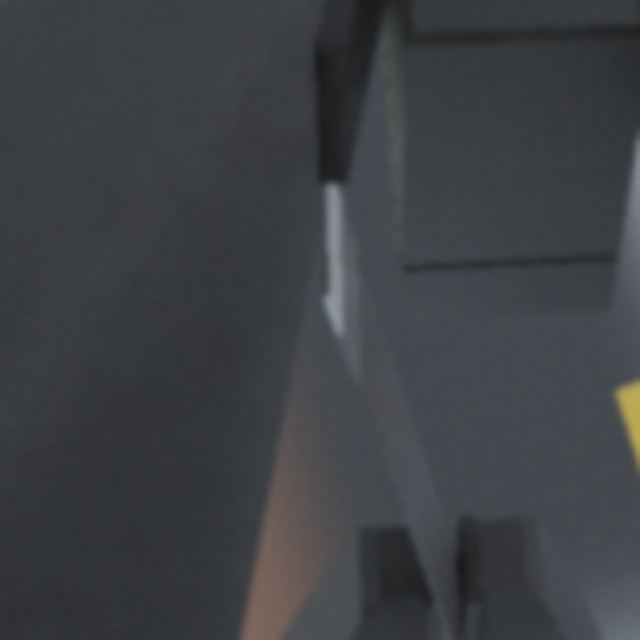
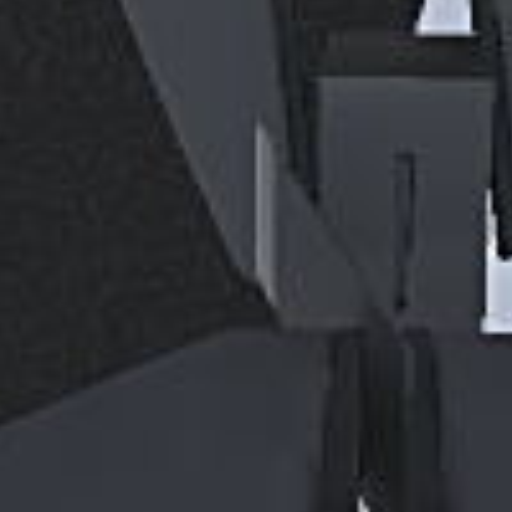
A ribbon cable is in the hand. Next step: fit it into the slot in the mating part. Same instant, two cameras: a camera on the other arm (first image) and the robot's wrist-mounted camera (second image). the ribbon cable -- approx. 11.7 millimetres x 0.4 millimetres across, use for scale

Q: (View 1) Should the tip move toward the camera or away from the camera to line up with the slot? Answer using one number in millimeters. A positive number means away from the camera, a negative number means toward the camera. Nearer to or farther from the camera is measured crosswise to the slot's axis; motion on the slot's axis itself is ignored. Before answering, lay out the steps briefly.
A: View 1: tip at (325,224), slot at (486,166)
View 2: tip at (258,197), slot at (403,236)
Let g be the gap along the axis, d the offset away from view 1's camera, and s the offset to the right in view 1
s ≈ -10.9 mm
In view 1 it looks 4.5 mm out along the axis: 0.66 g - 0.75 d - 0.06 s = 4.5
In view 2 it looks -3.3 mm out along the axis: 0.25 g + 0.97 d - 0.03 s = -3.3
Solving: g = 1.2 mm, d = -4.1 mm
So: 4.1
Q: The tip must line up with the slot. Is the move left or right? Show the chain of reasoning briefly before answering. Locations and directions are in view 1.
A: Tip at (325,224), slot at (486,166)
Gap along the axis ≈ 1.3 mm
Pushed straight in, it lands at (324,211)
Its miss has a component of 161.3 px left
Scale that way ≈ 14.82 px/mm
Offset = 161.3 / 14.82 = 10.9 mm
So: Right
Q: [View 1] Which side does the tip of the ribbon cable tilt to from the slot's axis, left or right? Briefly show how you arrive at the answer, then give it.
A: Tip at (325,224)
50 mm back along its center line: (446,575)
If it were straight, that would be at (341,584)
The difference has a component of 105.3 px right
At about 11.21 px/mm, that's 105.3 / 11.21 = 9.4 mm
Its tail end leans asin(9.4 / 50) = 11° that way, so its tip points left
So: Left
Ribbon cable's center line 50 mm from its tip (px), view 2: (375,413)
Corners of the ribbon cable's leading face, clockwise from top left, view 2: (254,122), (260,122), (261,270), (256,270)
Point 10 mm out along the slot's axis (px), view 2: (404,270)
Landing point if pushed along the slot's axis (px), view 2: (259,193)
